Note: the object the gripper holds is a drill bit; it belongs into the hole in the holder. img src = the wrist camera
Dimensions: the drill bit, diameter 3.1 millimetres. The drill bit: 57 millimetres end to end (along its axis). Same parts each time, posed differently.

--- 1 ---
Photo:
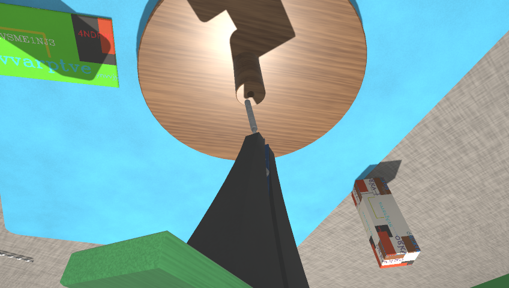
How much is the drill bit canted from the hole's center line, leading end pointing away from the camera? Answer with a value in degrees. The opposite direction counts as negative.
6
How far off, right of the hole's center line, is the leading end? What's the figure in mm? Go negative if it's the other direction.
-2.4
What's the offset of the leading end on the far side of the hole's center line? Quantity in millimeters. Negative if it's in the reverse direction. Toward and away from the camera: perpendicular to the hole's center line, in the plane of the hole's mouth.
2.4
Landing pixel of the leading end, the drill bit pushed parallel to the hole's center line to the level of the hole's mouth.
[246, 98]

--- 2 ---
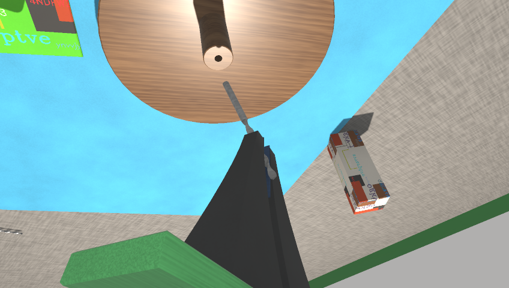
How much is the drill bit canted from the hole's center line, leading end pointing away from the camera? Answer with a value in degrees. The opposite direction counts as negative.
-4
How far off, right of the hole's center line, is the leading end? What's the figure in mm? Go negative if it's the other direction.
1.4
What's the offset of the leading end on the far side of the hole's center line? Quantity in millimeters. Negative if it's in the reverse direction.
1.0
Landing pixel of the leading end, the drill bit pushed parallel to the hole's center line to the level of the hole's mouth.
[221, 59]

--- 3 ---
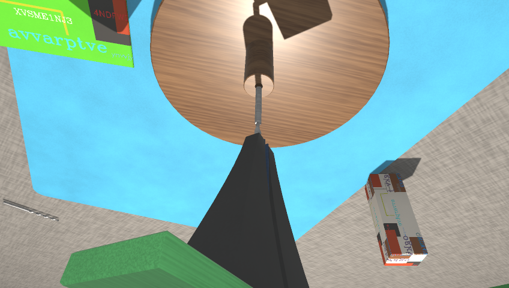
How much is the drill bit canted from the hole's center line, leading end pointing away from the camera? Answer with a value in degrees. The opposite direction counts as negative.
0
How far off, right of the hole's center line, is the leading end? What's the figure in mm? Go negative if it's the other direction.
0.0
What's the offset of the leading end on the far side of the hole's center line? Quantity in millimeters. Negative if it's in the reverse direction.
0.0
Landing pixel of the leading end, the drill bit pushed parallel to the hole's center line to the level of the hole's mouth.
[258, 86]
